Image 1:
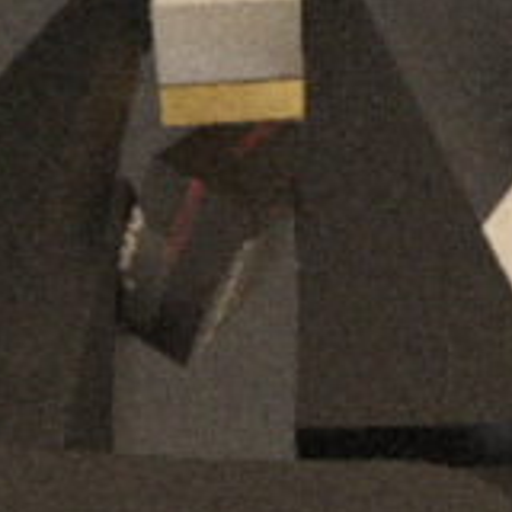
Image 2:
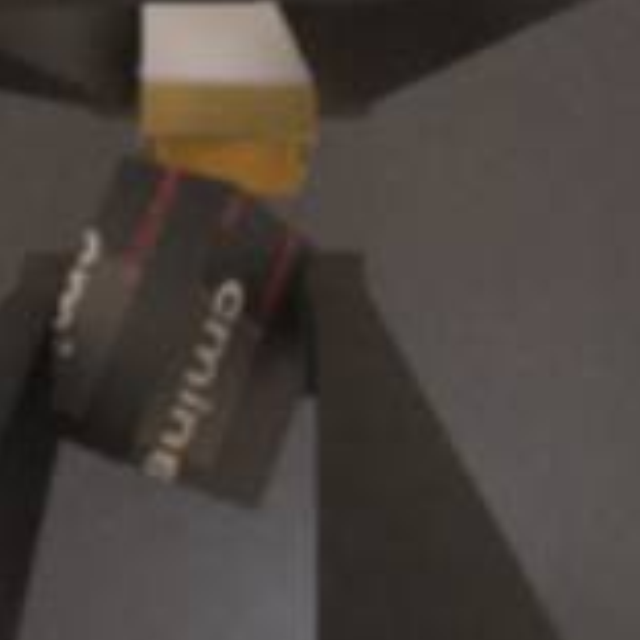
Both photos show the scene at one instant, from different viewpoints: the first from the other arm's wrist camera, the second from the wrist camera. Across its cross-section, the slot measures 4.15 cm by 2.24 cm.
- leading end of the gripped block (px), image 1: x=245, y=146
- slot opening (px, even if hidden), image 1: x=228, y=63
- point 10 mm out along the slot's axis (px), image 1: x=230, y=104
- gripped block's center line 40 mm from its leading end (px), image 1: x=189, y=291
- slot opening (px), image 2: x=226, y=168
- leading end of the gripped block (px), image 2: x=241, y=216
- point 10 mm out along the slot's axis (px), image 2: x=226, y=227
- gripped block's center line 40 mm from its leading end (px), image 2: x=146, y=456
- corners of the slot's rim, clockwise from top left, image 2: x=154, y=140, x=300, y=142, x=287, y=192, x=165, y=191
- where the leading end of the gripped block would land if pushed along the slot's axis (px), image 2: x=242, y=149
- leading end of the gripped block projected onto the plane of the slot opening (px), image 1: x=243, y=100
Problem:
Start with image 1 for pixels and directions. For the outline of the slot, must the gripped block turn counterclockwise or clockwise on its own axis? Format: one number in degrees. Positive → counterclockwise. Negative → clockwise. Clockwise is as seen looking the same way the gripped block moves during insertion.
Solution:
-30
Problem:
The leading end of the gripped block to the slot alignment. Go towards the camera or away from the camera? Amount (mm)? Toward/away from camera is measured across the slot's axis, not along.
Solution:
away, 15.1 mm
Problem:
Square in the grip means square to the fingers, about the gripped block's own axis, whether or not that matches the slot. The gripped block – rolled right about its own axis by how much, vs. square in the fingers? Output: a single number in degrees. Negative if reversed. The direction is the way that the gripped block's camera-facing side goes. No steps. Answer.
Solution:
-26
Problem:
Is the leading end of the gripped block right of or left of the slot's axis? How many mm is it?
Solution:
right, 2.7 mm
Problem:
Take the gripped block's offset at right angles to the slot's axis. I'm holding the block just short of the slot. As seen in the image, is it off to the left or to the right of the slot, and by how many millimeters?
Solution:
To the right, 2.7 mm
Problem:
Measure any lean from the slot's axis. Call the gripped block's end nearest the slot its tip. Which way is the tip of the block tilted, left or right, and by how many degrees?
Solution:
Right, 21 degrees
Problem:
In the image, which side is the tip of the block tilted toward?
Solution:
Right
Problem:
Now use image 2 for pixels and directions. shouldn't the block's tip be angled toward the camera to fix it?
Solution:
yes
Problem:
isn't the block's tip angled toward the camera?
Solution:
no
